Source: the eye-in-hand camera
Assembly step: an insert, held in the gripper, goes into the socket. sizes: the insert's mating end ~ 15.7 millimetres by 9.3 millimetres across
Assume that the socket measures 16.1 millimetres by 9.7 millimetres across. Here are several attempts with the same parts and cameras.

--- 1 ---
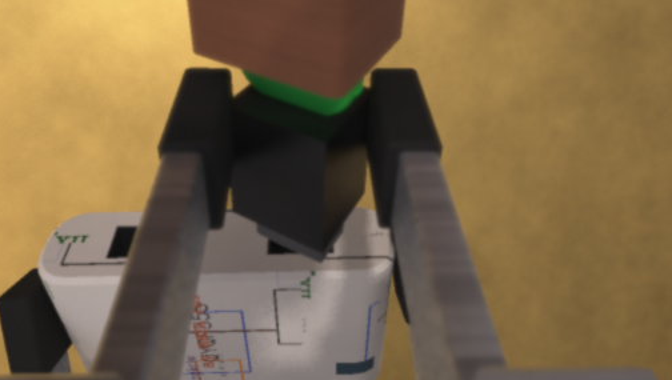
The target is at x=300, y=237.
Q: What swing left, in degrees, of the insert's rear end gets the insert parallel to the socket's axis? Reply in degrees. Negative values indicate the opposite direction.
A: +1

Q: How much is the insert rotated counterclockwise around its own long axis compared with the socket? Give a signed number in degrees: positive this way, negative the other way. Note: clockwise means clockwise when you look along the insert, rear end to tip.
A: -31

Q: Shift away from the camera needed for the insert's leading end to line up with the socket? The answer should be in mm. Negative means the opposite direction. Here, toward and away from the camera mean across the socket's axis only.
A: +12

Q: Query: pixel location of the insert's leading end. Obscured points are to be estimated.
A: x=300, y=234

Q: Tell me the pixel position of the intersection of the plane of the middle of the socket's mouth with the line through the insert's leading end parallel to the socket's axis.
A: x=301, y=278

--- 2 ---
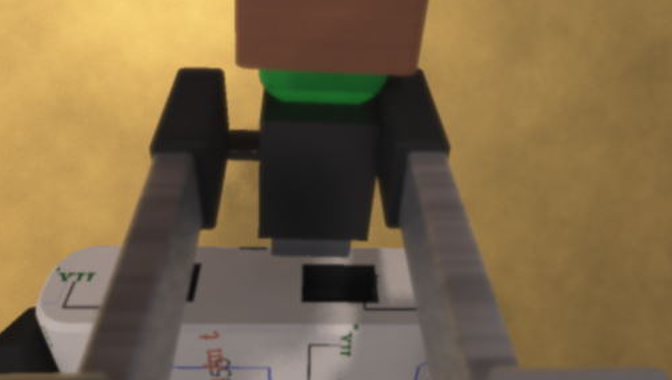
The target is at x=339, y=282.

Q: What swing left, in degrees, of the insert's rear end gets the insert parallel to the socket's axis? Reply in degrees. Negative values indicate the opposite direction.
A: +2

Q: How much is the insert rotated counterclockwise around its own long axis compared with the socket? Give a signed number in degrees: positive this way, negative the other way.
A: +1

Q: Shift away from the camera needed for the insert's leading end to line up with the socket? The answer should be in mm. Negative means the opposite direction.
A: -3

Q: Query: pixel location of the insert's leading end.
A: x=309, y=240

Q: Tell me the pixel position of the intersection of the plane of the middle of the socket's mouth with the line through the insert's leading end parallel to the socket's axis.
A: x=309, y=270

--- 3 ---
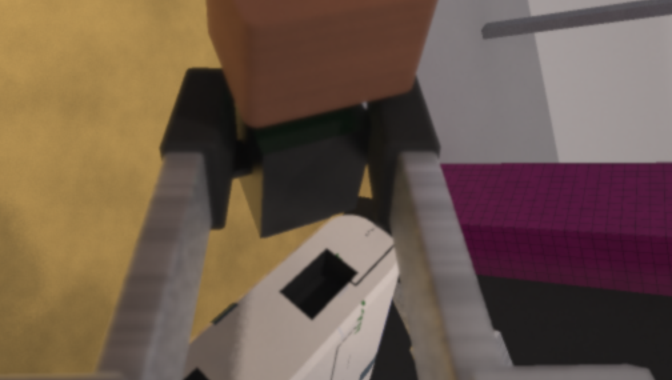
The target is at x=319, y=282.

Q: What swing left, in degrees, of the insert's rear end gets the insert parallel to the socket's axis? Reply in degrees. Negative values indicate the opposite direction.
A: +1

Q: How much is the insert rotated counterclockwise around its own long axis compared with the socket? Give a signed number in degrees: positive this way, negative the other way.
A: -26

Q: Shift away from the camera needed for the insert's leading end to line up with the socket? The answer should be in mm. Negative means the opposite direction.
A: -8

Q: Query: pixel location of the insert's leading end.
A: x=290, y=211

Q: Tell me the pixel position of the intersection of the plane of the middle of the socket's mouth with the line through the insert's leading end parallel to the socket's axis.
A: x=288, y=246

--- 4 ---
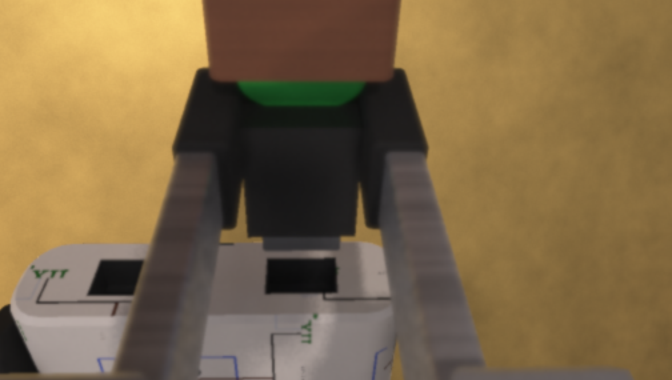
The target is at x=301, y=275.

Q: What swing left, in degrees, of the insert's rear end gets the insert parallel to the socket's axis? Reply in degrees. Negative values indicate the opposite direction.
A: 0

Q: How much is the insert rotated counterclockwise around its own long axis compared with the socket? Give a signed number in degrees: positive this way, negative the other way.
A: 0

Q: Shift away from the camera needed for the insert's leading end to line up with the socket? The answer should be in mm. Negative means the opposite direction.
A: 0

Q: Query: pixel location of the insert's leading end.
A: x=301, y=234

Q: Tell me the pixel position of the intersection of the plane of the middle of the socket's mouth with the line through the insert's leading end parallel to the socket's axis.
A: x=301, y=275

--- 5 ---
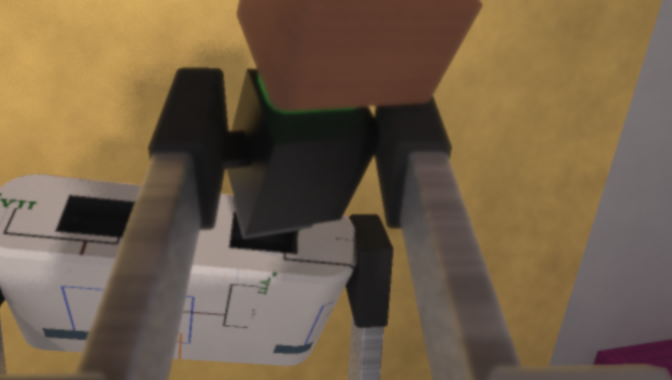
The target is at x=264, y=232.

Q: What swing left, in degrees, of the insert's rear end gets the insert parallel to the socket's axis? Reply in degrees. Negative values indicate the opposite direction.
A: +4

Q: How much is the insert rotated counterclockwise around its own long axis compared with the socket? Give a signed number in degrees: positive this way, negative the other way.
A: +19

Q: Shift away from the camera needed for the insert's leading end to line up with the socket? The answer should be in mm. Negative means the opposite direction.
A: +3

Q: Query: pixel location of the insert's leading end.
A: x=271, y=215

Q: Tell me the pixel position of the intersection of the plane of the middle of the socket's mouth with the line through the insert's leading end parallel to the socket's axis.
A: x=264, y=245

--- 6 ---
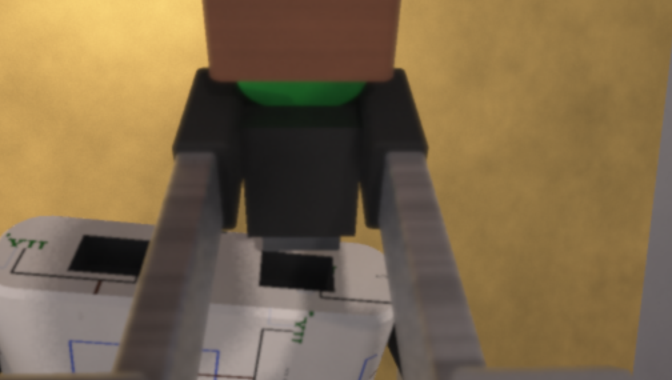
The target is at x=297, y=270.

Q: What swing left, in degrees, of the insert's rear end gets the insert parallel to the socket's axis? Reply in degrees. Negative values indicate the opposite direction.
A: -8

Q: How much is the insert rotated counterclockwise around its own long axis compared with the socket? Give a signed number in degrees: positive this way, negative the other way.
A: 0

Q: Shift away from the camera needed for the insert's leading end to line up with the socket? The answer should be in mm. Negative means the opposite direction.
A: -3

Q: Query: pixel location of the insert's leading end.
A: x=301, y=234

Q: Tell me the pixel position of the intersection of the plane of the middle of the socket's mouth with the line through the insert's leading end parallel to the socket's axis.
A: x=296, y=260

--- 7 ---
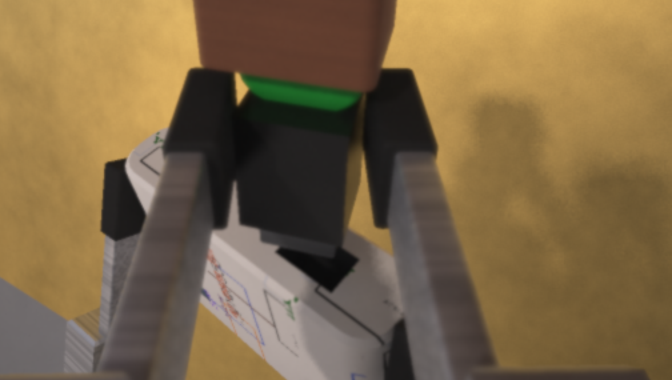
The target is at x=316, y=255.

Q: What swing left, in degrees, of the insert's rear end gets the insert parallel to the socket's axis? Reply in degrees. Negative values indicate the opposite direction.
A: +8

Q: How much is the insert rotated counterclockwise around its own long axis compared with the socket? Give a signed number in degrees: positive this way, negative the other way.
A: +26

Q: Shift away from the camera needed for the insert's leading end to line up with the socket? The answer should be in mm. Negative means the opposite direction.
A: -2

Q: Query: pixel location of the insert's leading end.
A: x=302, y=234

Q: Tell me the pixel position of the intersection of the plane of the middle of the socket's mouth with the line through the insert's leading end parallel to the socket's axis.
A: x=305, y=247

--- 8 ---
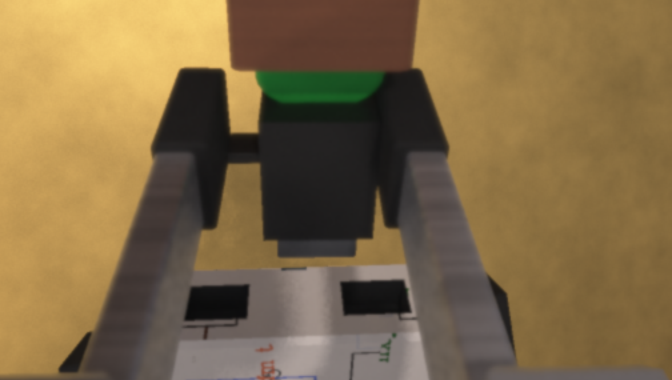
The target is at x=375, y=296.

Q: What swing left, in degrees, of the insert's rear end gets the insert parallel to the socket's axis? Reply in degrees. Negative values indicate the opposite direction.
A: 0

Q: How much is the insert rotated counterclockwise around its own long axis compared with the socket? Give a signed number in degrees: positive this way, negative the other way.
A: -1

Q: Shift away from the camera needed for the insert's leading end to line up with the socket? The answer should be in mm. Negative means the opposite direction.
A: +7

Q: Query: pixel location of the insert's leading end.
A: x=316, y=241

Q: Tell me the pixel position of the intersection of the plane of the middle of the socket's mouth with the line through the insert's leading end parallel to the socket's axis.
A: x=314, y=316
